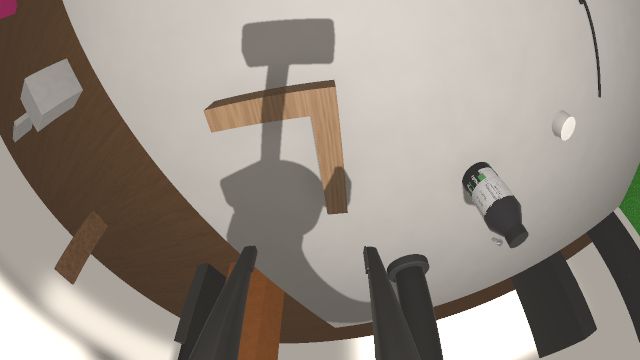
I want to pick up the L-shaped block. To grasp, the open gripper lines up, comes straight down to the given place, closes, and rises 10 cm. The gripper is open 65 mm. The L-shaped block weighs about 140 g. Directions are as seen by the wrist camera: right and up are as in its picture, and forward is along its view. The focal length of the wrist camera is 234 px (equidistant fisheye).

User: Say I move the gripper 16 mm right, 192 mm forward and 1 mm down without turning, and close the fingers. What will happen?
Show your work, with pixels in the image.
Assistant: Open fingertips: (303, 210) and (349, 210)
Their height above the table: 15 mm
Way in: clear.
Between the pads: nothing. They close 5 mm to the side of it.
Answer: The fingers miss it, and close on air.
